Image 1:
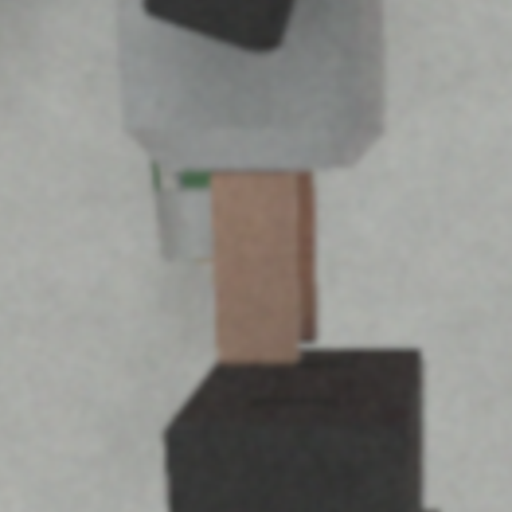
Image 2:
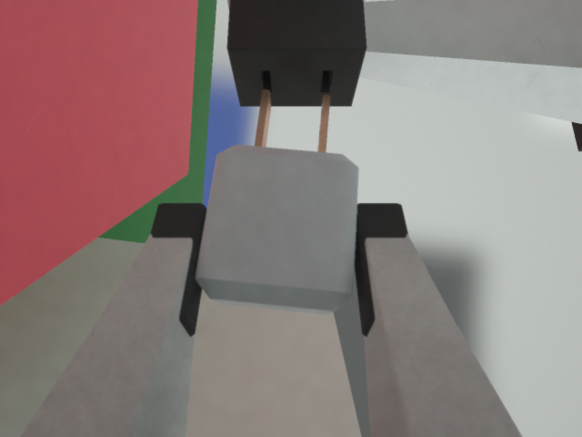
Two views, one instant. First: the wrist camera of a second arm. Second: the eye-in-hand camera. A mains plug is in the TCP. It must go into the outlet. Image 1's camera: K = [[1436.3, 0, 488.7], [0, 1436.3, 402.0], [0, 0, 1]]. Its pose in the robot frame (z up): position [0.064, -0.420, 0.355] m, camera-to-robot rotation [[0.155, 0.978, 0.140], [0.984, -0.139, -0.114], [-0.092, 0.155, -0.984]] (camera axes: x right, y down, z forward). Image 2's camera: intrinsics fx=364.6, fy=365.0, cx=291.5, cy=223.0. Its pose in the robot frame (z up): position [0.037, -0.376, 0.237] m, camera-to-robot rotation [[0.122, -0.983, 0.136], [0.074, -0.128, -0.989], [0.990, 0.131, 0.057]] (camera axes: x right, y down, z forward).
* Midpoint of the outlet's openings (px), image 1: (306, 381)
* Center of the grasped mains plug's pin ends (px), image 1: (270, 353)
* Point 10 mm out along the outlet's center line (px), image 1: (302, 262)
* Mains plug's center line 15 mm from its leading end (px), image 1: (265, 170)
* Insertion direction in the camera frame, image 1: [0.00, 0.96, 0.26]
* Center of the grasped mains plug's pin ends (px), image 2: (296, 100)
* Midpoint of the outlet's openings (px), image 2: (296, 81)
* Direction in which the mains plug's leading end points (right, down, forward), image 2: [0.10, -0.95, 0.29]
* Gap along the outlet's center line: 2.4 mm
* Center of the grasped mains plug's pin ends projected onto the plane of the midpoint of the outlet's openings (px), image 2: (296, 90)
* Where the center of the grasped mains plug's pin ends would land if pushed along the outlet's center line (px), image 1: (271, 381)

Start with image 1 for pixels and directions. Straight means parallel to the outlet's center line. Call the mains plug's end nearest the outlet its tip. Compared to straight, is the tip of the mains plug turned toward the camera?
Yes

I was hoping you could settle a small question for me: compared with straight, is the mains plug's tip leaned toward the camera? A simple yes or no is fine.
Yes

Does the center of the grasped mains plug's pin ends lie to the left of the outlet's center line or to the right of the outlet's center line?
Left

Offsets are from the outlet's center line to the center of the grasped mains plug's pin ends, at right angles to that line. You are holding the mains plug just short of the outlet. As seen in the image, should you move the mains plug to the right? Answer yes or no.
Yes

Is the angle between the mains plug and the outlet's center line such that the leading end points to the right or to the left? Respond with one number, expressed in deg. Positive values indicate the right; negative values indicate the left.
-0.7

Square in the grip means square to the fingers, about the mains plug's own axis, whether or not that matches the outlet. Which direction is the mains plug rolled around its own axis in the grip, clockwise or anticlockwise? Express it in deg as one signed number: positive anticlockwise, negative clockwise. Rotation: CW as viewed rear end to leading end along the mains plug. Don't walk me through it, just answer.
0.0

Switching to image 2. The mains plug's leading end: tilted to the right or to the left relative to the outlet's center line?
Right

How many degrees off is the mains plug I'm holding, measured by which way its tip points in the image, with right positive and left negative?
5.7°
